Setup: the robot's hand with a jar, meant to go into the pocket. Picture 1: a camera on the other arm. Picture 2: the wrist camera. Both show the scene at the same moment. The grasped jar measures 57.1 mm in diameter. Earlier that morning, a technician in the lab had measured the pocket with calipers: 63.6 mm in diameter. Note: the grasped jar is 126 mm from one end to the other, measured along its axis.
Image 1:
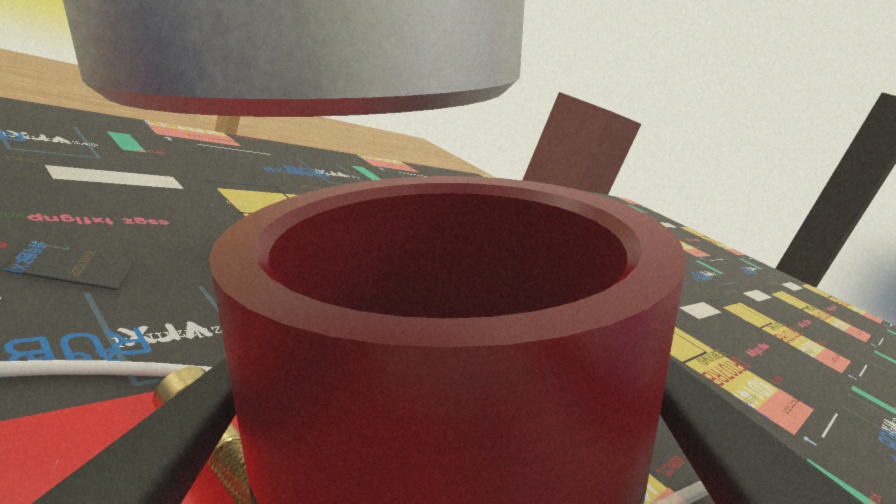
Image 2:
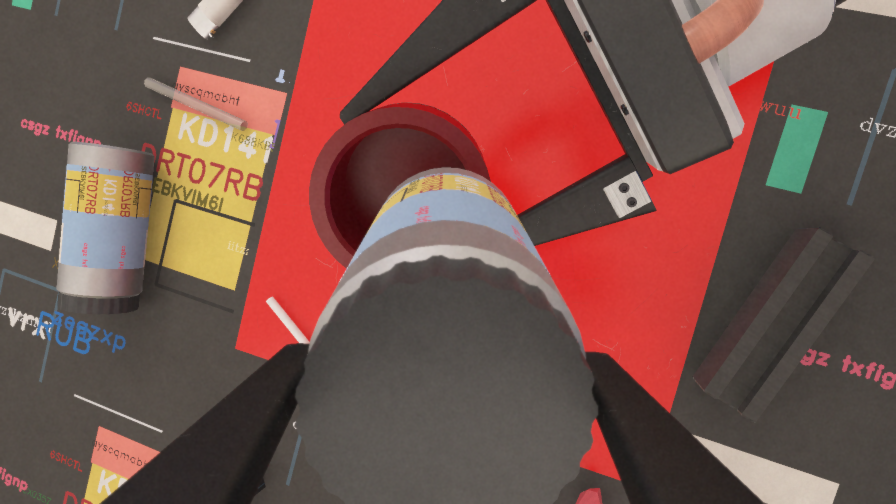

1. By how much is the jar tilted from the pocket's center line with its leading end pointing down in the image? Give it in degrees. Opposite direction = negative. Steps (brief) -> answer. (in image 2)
Leading end at x=447, y=238
50 mm back along its center line: x=446, y=279
If it were straight, that would be at x=444, y=283
The difference has a component of 3.4 px up in the image
At about 3.0 px/mm, that's 3.4 / 3.0 = 1.1 mm
Its tail end leans asin(1.1 / 50) = 1° that way, so its leading end points down in the image
Answer: +1

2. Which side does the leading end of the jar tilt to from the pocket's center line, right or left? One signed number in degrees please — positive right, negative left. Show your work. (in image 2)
Leading end at x=447, y=238
50 mm back along its center line: x=446, y=279
If it were straight, that would be at x=444, y=283
The difference has a component of 2.0 px right
At about 3.21 px/mm, that's 2.0 / 3.21 = 0.6 mm
Its tail end leans asin(0.6 / 50) = 1° that way, so its leading end points left
Answer: -1

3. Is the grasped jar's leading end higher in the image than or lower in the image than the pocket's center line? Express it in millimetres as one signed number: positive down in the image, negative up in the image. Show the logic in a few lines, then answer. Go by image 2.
Leading end at x=447, y=238, pocket at x=400, y=202
Gap along the axis ≈ 26.3 mm
Pushed straight in, it lands at x=447, y=221
Its miss has a component of 19.6 px down in the image
Scale that way ≈ 2.2 px/mm
Offset = 19.6 / 2.2 = 8.9 mm
Answer: +8.9
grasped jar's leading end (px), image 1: x=319, y=86
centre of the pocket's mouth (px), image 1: x=447, y=229
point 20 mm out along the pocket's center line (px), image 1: x=447, y=118
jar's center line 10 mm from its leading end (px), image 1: x=313, y=10
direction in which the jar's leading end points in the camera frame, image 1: [-0.01, 0.92, 0.39]
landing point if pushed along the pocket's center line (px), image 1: x=333, y=256

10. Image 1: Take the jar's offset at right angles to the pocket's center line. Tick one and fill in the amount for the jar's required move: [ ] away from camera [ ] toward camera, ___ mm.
Away from camera, 10.9 mm

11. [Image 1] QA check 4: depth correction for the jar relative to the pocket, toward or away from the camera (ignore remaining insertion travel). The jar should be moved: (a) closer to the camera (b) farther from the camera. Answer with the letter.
b
